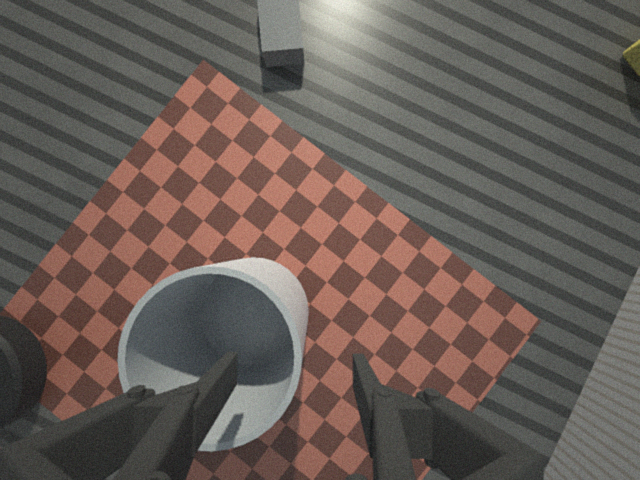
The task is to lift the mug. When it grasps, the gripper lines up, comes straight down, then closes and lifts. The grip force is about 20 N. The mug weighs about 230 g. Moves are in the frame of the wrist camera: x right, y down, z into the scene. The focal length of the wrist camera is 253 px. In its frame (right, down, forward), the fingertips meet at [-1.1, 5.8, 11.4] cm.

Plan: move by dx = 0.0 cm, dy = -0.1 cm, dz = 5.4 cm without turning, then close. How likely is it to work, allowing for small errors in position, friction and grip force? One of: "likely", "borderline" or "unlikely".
likely

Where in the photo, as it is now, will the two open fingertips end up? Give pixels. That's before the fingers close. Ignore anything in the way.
[263, 324] and [341, 325]

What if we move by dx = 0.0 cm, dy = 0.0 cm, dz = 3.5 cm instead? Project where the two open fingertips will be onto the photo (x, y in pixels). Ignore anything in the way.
[256, 338] and [344, 339]

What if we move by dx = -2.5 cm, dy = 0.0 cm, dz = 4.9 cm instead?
[224, 330] and [304, 331]

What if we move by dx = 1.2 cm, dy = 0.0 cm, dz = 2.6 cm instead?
[274, 344] and [368, 345]

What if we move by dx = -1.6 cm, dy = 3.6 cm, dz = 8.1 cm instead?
[251, 361] and [318, 362]
